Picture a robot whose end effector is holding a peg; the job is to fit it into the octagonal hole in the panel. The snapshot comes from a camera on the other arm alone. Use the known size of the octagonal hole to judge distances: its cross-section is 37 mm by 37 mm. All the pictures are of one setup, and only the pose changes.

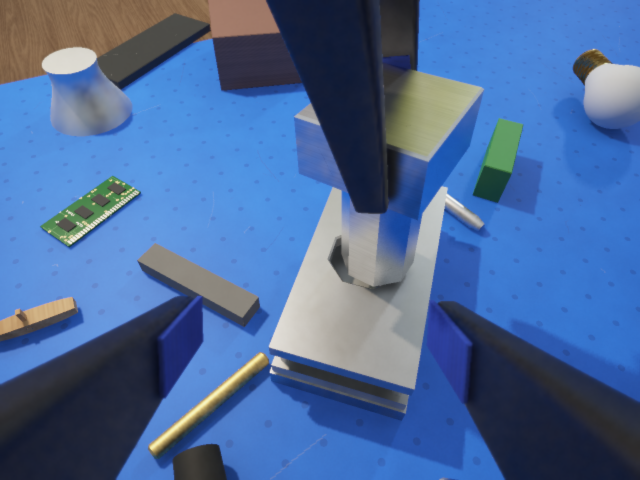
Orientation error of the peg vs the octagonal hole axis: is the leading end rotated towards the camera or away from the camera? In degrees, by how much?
towards, 3 degrees
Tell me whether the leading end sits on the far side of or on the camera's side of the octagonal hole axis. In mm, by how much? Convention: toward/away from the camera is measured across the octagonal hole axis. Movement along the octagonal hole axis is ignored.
camera's side, 2 mm
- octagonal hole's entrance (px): [366, 256]

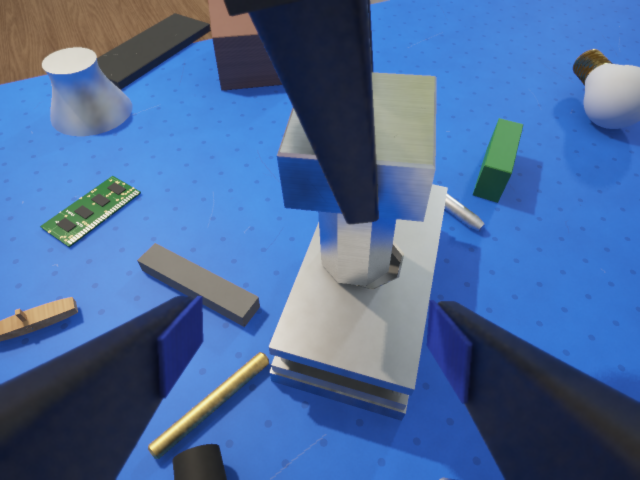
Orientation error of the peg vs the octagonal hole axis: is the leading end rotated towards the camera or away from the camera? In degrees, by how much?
away, 2 degrees
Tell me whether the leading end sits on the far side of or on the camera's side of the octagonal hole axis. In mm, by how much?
camera's side, 3 mm
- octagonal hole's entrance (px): [366, 256]

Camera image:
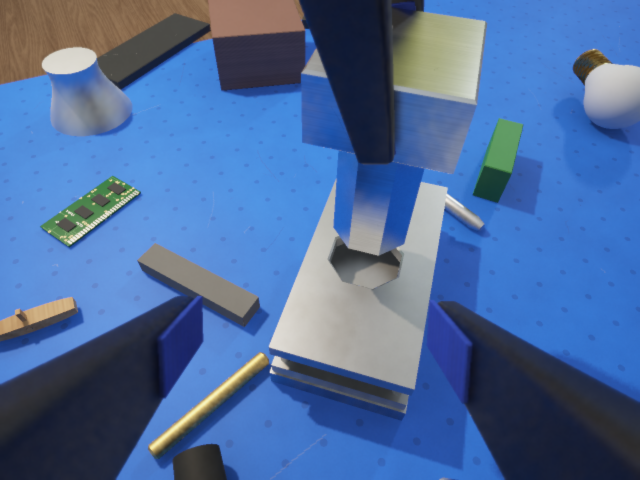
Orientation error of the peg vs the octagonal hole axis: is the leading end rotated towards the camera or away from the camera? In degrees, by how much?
0 degrees
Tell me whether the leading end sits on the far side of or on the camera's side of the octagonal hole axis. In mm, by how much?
0 mm
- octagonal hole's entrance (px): [366, 256]

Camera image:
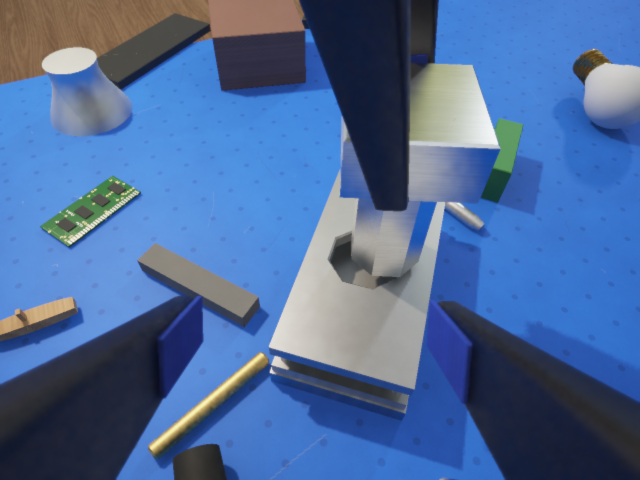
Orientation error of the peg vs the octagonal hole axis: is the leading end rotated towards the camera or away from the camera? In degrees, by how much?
0 degrees
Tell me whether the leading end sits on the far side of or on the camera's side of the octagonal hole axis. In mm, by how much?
far side, 4 mm
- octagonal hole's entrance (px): [366, 256]

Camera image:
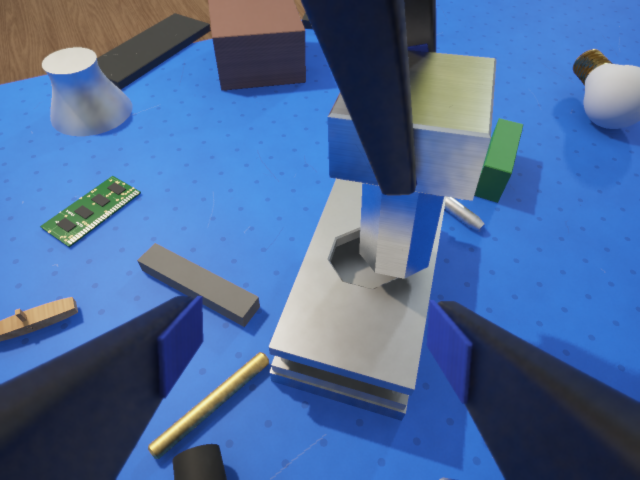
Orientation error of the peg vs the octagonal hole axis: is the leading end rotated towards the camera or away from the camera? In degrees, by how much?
towards, 2 degrees
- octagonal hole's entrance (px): [366, 256]

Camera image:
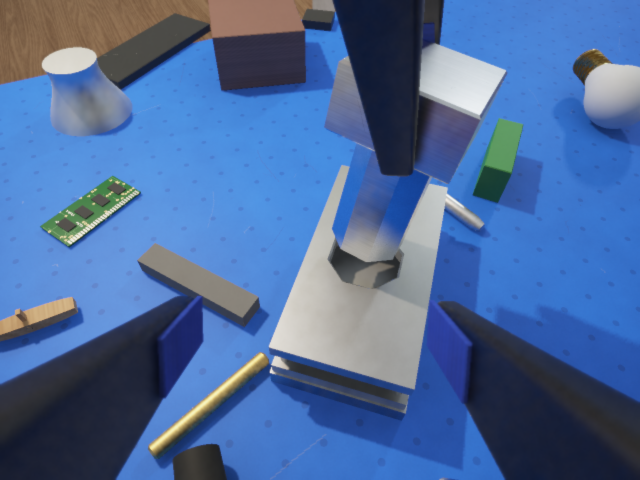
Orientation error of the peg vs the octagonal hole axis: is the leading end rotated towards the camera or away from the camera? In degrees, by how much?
towards, 8 degrees
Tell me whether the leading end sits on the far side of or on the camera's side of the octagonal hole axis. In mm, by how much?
far side, 4 mm
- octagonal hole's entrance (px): [366, 256]

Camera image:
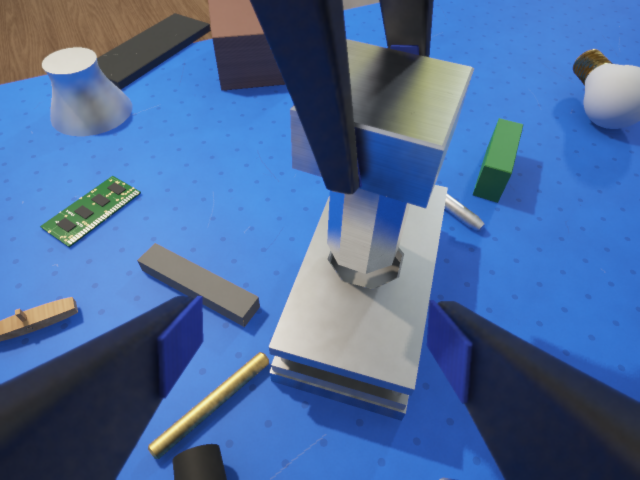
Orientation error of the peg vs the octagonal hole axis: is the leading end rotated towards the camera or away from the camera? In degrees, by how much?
0 degrees
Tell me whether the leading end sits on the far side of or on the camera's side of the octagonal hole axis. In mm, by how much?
0 mm
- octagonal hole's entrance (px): [366, 256]

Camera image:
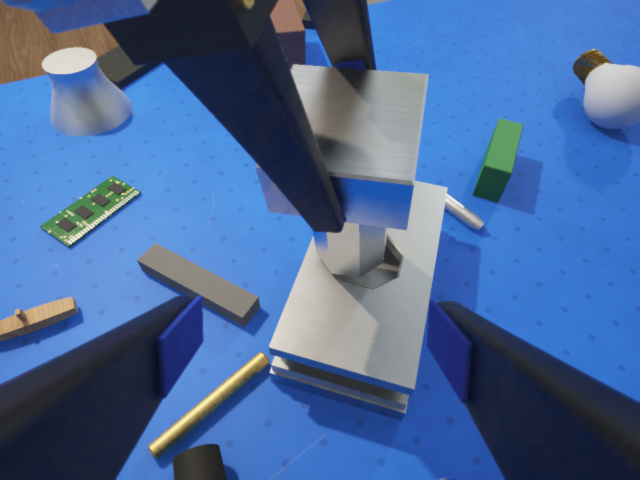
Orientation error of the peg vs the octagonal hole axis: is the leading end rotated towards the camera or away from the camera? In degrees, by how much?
away, 9 degrees
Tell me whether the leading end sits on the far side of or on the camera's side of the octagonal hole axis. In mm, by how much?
far side, 1 mm
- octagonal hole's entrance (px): [366, 256]
